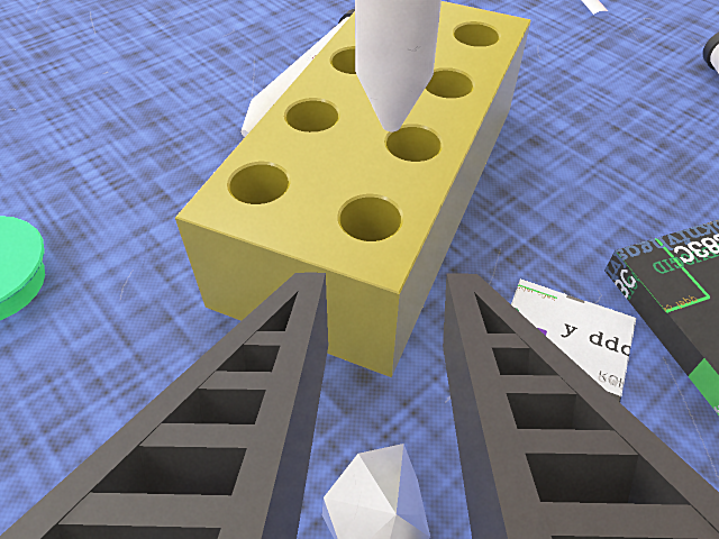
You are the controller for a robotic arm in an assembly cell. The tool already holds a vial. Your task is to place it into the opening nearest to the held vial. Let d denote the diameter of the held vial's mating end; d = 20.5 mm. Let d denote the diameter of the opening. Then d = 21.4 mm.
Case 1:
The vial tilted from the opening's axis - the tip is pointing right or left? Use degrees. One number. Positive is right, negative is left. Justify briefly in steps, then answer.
Tip at (391, 126)
30 mm back along its center line: (396, 27)
If it were straight, that would be at (397, 27)
The difference has a component of 0.4 px left
At about 4.05 px/mm, that's 0.4 / 4.05 = 0.1 mm
Its rear end leans asin(0.1 / 30) = 0° that way
Final answer: 0
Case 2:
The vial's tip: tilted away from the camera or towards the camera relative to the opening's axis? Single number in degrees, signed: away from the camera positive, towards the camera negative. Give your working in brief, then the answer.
If it were straight, the vial would be seen about 53° from end-on
It's seen about 52° from end-on
Its rear end leans 53 - 52 = 1° towards the camera, so its tip points away from the camera
Final answer: 1
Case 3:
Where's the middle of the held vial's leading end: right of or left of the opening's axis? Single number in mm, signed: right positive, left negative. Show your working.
Tip at (391, 126), opening at (370, 216)
Gap along the axis ≈ 42.0 mm
Pushed straight in, it lands at (385, 226)
Its miss has a component of 15.6 px right
Scale that way ≈ 2.91 px/mm
Offset = 15.6 / 2.91 = 5.4 mm
Final answer: 5.4
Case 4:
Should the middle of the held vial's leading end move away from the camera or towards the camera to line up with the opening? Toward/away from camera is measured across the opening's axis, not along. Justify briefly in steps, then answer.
Tip at (391, 126), opening at (370, 216)
Gap along the axis ≈ 42.0 mm
Pushed straight in, it lands at (385, 226)
Its miss has a component of 8.9 px towards the camera
Scale that way ≈ 2.11 px/mm
Offset = 8.9 / 2.11 = 4.2 mm
Final answer: away
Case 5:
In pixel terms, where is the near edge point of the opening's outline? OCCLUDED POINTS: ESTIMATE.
(369, 239)
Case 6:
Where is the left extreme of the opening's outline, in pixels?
(339, 215)
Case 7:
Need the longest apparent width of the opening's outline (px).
62 px
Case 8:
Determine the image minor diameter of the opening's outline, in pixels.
44 px
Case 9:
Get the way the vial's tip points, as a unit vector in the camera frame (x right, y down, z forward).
[-0.01, 0.63, 0.78]
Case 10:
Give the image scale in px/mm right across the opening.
2.9
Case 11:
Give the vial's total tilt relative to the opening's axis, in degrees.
0 degrees
